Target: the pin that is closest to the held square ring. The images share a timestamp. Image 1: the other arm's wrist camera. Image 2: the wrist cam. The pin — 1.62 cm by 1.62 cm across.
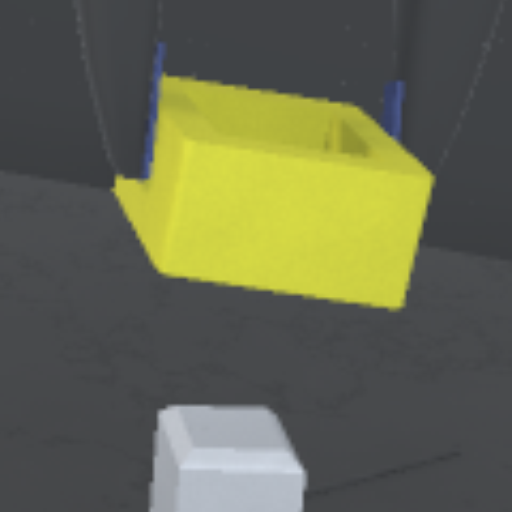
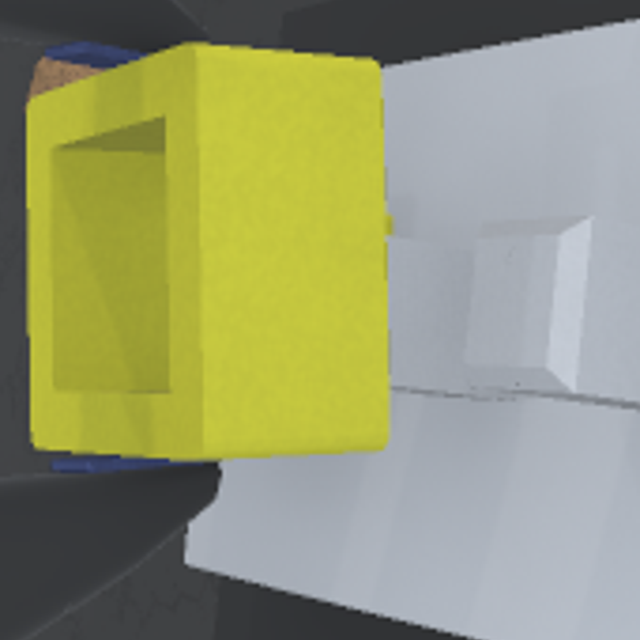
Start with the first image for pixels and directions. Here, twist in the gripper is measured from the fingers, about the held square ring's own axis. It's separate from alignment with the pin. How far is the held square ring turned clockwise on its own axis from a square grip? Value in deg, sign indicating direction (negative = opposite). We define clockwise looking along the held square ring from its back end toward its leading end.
0
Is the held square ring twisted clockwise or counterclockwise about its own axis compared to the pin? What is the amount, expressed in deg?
2° counterclockwise
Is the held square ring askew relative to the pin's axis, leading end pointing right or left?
left
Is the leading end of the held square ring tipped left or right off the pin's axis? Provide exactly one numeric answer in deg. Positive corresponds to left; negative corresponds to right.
7
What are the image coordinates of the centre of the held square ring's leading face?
(249, 246)
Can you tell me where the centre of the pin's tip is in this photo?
(230, 427)
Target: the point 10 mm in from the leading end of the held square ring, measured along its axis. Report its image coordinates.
(266, 173)
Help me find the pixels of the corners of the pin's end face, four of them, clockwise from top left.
(176, 405), (266, 408), (287, 450), (193, 447)
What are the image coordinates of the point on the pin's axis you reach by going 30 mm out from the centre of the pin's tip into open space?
(250, 211)
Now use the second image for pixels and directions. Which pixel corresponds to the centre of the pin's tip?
(510, 301)
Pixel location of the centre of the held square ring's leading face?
(283, 264)
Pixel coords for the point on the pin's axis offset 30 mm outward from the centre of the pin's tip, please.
(237, 253)
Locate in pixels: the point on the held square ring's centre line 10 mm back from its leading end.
(181, 263)
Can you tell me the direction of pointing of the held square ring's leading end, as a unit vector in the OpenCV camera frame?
[0.87, -0.02, 0.50]
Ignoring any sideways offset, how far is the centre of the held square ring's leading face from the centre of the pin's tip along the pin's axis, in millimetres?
25.3 mm
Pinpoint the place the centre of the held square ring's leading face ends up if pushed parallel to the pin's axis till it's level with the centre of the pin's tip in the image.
(509, 303)
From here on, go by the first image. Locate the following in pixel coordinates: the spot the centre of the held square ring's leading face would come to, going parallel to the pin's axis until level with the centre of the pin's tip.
(233, 428)
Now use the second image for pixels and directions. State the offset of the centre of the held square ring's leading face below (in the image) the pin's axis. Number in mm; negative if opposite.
0.3
